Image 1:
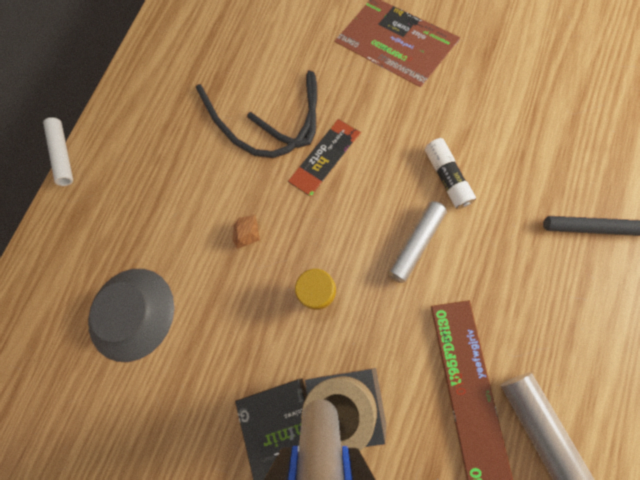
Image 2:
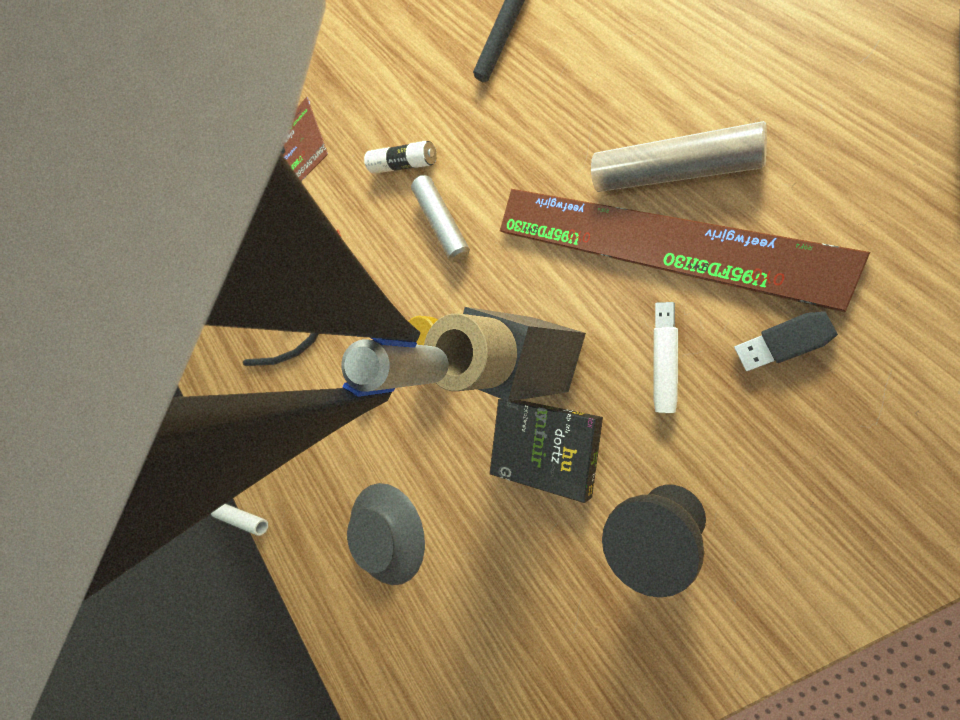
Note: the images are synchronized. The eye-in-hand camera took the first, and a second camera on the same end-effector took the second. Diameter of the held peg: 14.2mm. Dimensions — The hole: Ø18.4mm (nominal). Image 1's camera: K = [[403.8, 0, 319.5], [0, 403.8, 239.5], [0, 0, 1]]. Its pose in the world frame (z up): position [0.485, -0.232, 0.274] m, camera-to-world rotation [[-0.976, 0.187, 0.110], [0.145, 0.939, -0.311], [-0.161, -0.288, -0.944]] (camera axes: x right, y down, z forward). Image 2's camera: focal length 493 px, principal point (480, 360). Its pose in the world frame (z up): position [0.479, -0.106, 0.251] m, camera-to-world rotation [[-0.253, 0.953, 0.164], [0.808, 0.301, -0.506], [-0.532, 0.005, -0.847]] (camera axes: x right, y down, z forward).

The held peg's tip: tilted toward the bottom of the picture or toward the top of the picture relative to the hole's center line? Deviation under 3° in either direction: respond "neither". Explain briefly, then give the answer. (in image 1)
Tip at (319, 415)
30 mm back along its center line: (319, 454)
If it were straight, that would be at (305, 426)
The difference has a component of 29.2 px toward the bottom of the picture
At about 3.34 px/mm, that's 29.2 / 3.34 = 8.7 mm
Its rear end leans asin(8.7 / 30) = 17° that way, so its tip points toward the top of the picture
=> up
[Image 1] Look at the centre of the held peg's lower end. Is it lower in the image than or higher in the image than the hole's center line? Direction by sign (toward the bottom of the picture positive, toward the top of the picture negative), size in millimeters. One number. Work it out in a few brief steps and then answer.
Tip at (319, 415), hole at (337, 417)
Gap along the axis ≈ 8.2 mm
Pushed straight in, it lands at (323, 412)
Its miss has a component of 4.3 px toward the top of the picture
Scale that way ≈ 2.58 px/mm
Offset = 4.3 / 2.58 = 1.7 mm
=> -1.7
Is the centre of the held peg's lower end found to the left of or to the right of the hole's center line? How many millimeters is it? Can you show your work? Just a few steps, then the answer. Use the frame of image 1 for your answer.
Tip at (319, 415), hole at (337, 417)
Gap along the axis ≈ 8.2 mm
Pushed straight in, it lands at (323, 412)
Its miss has a component of 14.5 px to the left
Scale that way ≈ 2.36 px/mm
Offset = 14.5 / 2.36 = 6.1 mm
=> left, 6.1 mm
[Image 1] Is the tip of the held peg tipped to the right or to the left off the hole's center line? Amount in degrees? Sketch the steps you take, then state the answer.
Tip at (319, 415)
30 mm back along its center line: (319, 454)
If it were straight, that would be at (305, 426)
The difference has a component of 13.8 px to the right
At about 2.99 px/mm, that's 13.8 / 2.99 = 4.6 mm
Its rear end leans asin(4.6 / 30) = 9° that way, so its tip points to the left
=> left, 9°
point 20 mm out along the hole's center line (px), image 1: (331, 424)
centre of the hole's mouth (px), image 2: (453, 352)
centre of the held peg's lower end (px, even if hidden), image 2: (432, 364)
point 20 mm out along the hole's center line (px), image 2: (421, 352)
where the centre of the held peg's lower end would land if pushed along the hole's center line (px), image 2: (444, 364)
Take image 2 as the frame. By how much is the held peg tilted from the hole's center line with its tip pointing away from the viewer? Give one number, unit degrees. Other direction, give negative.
19
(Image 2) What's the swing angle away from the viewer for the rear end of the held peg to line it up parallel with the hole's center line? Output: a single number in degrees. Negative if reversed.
19
